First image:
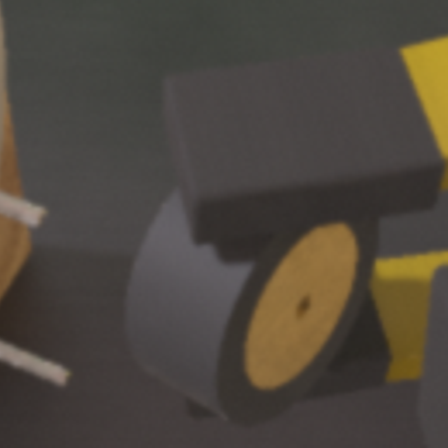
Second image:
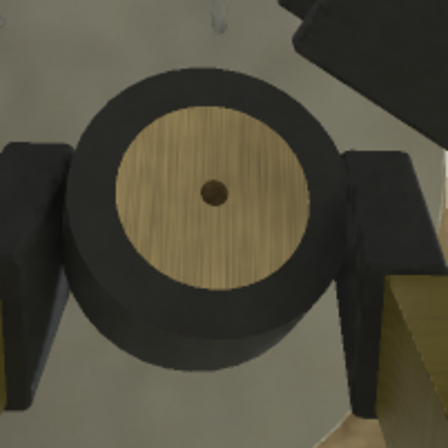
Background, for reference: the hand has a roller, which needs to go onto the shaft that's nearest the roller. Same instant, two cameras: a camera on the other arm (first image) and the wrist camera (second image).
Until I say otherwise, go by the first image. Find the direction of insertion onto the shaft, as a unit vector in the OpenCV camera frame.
[-0.92, -0.32, 0.24]

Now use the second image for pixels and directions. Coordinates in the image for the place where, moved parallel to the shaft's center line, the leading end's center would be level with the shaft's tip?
[201, 253]

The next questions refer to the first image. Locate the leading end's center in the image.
[210, 257]

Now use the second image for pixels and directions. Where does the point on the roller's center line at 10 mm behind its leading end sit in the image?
[205, 212]

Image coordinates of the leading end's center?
[193, 238]

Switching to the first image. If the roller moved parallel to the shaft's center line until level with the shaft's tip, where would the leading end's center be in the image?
[56, 198]

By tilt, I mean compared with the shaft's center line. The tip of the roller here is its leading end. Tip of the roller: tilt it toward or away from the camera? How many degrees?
Toward, 18°

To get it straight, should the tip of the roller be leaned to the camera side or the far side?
Lean it 18° to the camera side.

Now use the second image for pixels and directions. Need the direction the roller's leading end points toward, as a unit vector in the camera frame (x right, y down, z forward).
[-0.22, 0.53, 0.82]

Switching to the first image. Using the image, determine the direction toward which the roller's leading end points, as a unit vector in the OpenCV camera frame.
[-0.77, -0.35, 0.54]

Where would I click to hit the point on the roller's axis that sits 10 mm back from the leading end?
[265, 286]

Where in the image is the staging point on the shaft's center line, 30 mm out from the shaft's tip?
[229, 292]

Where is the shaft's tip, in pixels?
[43, 219]

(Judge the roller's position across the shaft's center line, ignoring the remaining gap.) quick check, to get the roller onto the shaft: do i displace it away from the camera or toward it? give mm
toward the camera, 1.9 mm

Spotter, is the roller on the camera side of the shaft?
No

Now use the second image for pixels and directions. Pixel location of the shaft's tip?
[200, 228]

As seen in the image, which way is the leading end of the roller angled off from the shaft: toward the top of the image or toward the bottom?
bottom
